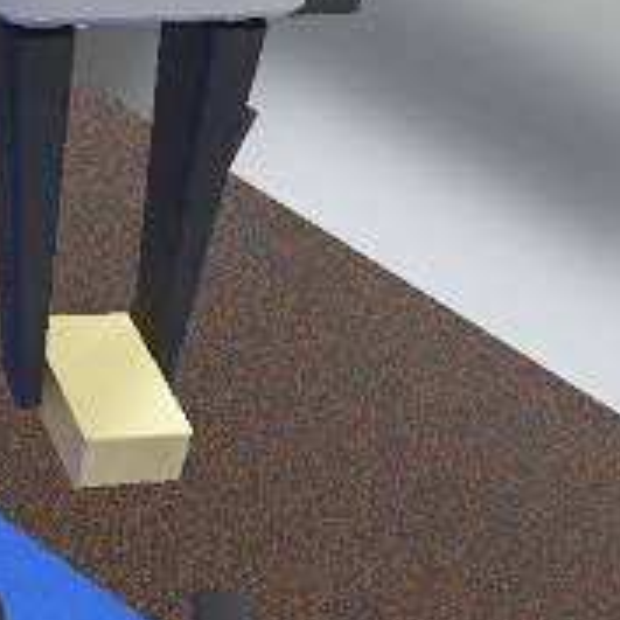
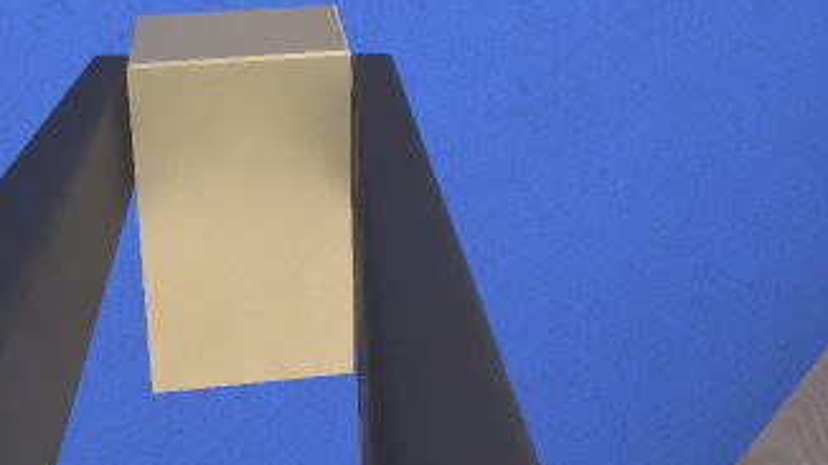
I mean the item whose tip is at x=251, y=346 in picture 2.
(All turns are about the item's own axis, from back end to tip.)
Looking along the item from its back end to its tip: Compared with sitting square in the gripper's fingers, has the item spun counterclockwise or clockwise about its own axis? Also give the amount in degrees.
counterclockwise, 6.4°
